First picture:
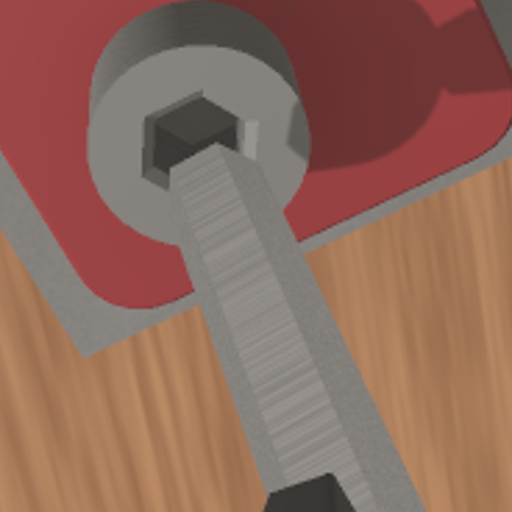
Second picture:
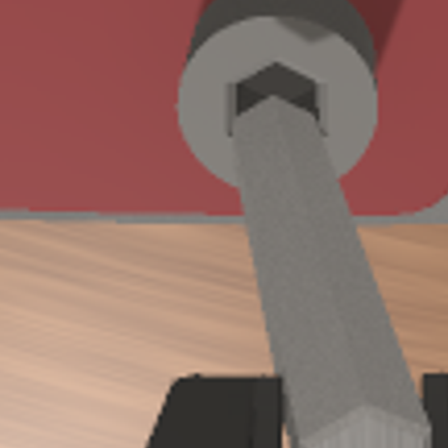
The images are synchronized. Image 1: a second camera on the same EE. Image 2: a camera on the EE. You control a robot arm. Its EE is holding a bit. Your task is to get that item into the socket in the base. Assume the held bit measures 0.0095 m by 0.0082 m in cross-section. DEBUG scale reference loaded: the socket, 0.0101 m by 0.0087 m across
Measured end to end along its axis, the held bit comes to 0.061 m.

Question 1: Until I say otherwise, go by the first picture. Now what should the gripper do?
Swing the bit's back end 9° left and 5° closer to the camera, pivoting on its tip. Shift the bit 0.8 mm left. Then slide it straight in.
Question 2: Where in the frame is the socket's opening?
[199, 148]
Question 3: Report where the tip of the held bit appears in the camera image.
[212, 185]
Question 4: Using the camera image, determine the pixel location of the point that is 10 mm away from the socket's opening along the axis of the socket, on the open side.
[204, 196]
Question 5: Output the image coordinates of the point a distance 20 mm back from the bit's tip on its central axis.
[265, 314]
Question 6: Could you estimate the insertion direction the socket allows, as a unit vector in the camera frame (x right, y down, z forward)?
[-0.10, -0.35, 0.93]
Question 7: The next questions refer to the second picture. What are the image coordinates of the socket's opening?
[277, 108]
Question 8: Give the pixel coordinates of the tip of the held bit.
[273, 137]
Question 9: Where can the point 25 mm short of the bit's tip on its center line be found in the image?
[301, 238]
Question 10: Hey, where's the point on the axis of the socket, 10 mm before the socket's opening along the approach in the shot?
[273, 151]
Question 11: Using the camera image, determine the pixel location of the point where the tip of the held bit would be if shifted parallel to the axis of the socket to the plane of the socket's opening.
[276, 101]
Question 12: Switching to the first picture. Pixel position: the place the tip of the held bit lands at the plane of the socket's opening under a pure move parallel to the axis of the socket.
[207, 144]
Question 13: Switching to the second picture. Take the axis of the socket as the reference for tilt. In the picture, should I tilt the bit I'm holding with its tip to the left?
No
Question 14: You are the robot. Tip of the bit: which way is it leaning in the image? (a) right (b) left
b
